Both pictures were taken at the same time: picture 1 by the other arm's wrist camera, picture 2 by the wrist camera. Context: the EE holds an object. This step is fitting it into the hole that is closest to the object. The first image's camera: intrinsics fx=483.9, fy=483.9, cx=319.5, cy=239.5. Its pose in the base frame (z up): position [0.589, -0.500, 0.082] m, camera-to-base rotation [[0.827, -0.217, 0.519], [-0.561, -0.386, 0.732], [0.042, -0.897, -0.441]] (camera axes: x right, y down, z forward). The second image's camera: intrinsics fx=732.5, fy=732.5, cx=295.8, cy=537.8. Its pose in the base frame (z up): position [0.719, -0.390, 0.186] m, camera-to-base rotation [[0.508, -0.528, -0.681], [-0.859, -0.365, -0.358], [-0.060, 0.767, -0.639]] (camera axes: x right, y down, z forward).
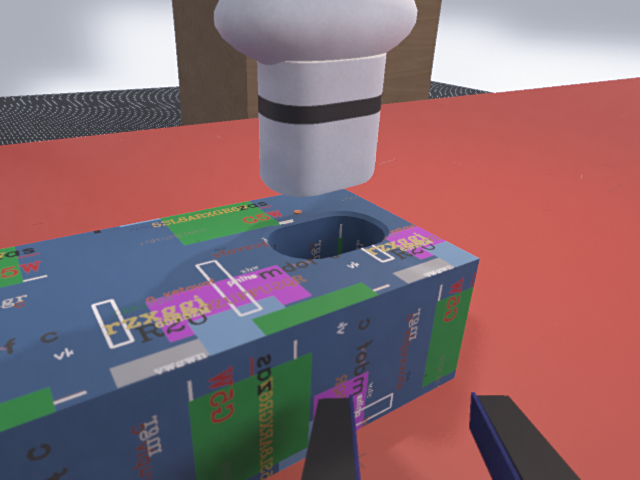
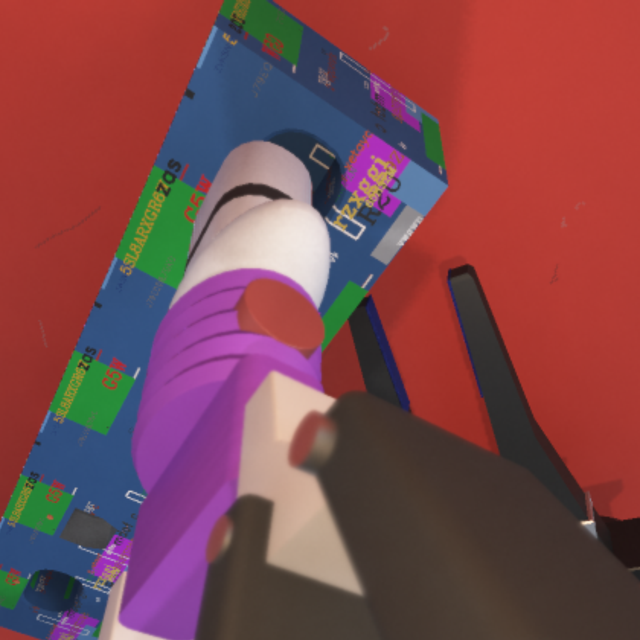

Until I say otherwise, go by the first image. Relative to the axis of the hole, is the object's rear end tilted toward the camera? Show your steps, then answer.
If it were straight, the object would be seen about 71° from end-on
It's seen about 67° from end-on
Its rear end leans 71 - 67 = 4° toward the camera, so its tip points away from the camera
=> yes

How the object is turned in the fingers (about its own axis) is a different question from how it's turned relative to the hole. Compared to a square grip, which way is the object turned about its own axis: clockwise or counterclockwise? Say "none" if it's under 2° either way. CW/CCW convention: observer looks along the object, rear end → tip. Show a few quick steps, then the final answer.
Across its tip, its midline runs from (269, 187) to (361, 166)
Square in the fingers, that would run from (269, 187) to (361, 166)
So it's rolled about 0°
=> none

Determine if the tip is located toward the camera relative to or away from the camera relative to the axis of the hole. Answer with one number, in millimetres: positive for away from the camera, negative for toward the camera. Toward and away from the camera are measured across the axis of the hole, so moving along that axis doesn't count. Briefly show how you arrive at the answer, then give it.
The first image: tip at (318, 176), hole at (327, 232)
The second image: tip at (252, 207), hole at (282, 203)
Let g be the gap along the axis, d the offset away from the first image's camera, and s the offset to the right in the first image
s ≈ -2.9 mm
In the first image it looks 13.0 mm out along the axis: 0.9 g + 0.43 d + 0.01 s = 13.0
In the second image it looks 1.6 mm out along the axis: 0.44 g - 0.75 d - 0.49 s = 1.6
Solving: g = 11.4 mm, d = 6.4 mm
=> 6.4
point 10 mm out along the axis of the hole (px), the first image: (329, 192)
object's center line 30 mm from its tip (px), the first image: (323, 40)
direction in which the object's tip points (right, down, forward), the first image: [-0.04, 0.86, 0.51]
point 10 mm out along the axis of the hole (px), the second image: (279, 227)
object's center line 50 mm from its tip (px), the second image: (231, 381)
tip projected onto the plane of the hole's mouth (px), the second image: (257, 180)
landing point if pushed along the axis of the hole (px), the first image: (316, 220)

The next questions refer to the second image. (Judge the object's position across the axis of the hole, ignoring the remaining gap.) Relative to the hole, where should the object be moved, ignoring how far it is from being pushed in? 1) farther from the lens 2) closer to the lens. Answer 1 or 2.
1

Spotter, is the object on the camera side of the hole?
Yes
